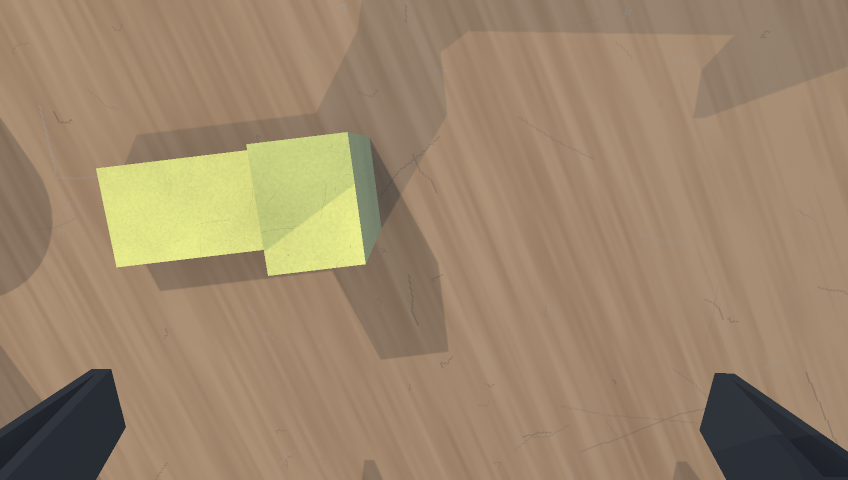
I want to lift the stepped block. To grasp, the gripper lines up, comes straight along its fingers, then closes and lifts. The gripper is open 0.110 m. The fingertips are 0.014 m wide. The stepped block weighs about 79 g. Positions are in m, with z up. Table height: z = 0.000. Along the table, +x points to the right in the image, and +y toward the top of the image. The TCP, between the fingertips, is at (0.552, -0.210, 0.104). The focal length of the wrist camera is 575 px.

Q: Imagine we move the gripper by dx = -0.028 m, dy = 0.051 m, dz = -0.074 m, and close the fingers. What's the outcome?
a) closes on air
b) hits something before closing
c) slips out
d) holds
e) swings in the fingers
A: d
